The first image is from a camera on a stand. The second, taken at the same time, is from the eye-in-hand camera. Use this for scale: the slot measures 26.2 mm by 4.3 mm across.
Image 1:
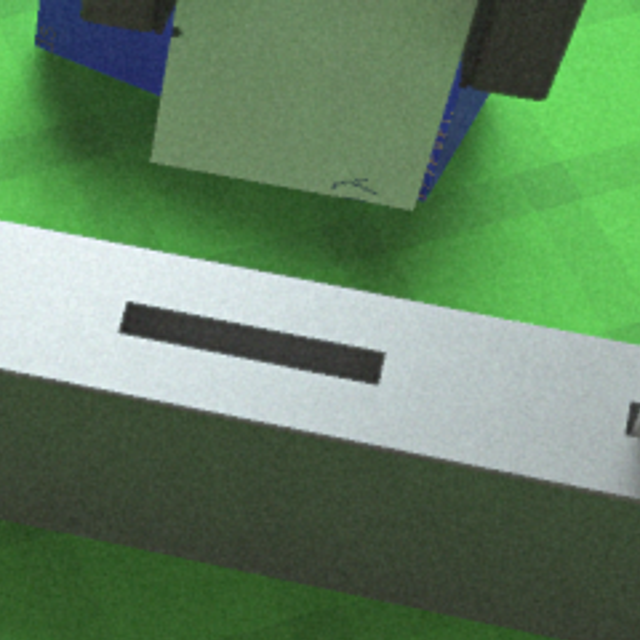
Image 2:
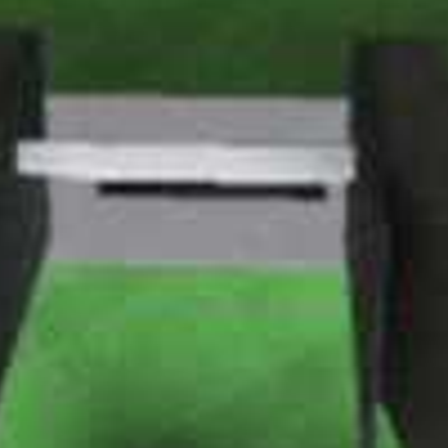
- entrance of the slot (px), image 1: [251, 342]
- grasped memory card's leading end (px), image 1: [282, 178]
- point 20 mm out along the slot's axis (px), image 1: [286, 202]
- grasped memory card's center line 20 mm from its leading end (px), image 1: [322, 10]
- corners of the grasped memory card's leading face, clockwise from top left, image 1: [154, 146], [416, 194], [412, 212], [150, 163]
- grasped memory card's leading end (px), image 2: [208, 169]
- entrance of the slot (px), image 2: [212, 179]
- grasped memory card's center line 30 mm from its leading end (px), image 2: [188, 159]
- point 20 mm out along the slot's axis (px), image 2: [201, 176]
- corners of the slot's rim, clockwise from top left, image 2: [97, 159], [328, 162], [327, 200], [96, 197]
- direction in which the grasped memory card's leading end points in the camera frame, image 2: [0.00, 0.12, 0.99]
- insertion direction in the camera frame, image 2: [0.01, 0.12, 0.99]
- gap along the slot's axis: 23.6 mm
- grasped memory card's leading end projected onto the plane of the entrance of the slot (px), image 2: [219, 174]
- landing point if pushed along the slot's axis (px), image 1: [241, 346]

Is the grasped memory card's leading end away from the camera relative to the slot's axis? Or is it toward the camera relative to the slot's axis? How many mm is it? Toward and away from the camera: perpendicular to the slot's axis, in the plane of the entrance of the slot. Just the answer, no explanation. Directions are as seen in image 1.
toward, 0.7 mm

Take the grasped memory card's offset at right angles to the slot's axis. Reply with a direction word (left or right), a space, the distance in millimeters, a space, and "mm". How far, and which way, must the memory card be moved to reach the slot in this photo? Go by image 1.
right 0.8 mm

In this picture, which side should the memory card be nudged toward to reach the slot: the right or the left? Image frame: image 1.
It should be nudged toward the right.

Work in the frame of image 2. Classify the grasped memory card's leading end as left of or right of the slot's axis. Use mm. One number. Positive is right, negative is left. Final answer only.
0.9
